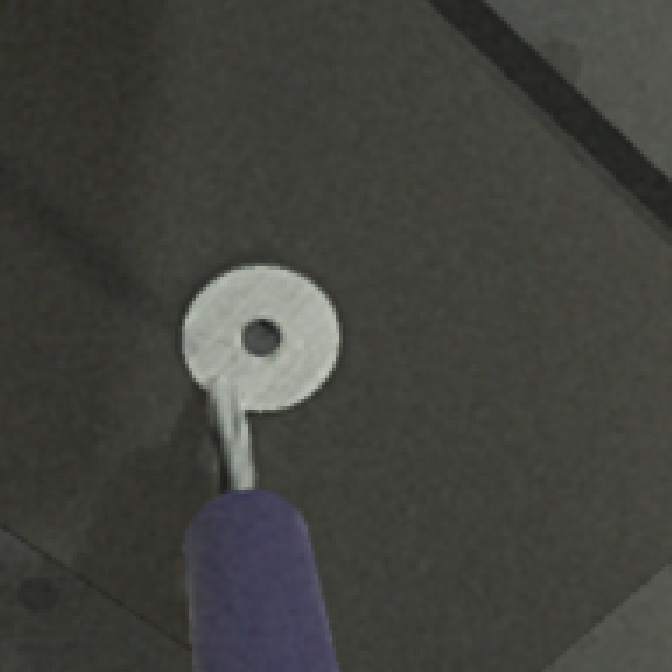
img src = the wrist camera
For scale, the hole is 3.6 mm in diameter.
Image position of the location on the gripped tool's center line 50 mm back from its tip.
(263, 657)

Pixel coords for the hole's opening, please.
(261, 340)

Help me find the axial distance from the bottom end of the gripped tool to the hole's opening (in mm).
1.6 mm

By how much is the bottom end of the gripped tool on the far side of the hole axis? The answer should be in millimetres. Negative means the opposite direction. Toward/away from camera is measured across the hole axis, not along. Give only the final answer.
+2.8

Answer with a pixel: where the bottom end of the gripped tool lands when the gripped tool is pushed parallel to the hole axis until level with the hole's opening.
(222, 370)

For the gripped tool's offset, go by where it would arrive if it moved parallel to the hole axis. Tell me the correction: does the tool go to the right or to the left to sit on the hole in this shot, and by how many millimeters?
To the right, 3.5 millimeters

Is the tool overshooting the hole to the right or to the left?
left

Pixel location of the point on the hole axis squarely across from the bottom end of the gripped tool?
(261, 348)

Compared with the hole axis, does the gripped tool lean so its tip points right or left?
Left

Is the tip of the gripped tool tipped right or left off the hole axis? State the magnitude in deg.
Left, 3°

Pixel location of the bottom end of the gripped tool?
(222, 378)

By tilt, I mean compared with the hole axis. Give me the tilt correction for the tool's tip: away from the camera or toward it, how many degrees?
Toward the camera, 7°

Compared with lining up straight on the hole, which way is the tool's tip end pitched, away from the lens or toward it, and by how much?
Away from the lens, 7°

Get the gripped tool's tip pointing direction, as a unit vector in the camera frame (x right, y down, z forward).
[-0.08, -0.54, 0.84]

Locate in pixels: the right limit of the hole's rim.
(281, 340)

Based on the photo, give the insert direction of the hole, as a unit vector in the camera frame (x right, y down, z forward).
[-0.03, -0.64, 0.77]

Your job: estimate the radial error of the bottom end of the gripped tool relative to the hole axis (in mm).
4.5 mm
